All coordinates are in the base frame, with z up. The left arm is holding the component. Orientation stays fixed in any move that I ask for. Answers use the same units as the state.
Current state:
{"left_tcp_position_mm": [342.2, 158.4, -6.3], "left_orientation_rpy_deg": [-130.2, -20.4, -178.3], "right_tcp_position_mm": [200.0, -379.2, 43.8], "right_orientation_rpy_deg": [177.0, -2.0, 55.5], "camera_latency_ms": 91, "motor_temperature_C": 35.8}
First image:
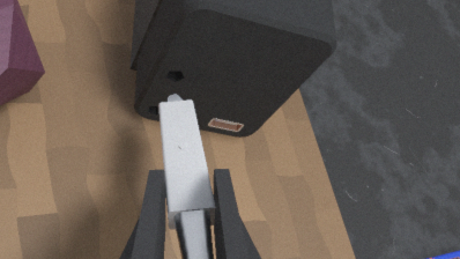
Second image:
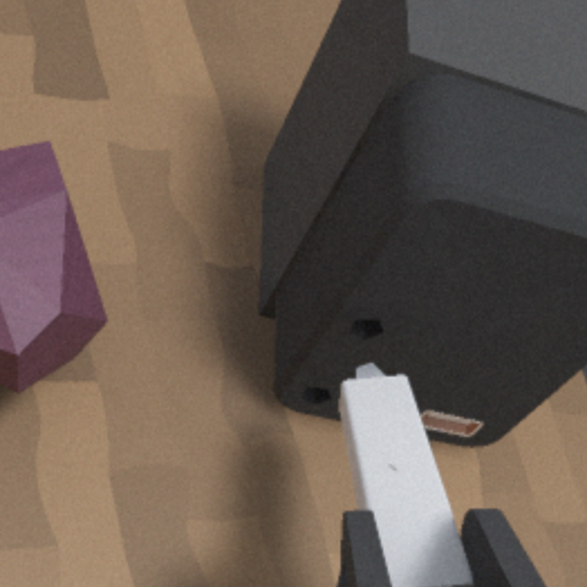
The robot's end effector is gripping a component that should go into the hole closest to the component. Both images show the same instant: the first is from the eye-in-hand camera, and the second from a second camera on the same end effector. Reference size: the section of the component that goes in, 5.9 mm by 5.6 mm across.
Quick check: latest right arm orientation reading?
[177.0, -2.0, 55.5]
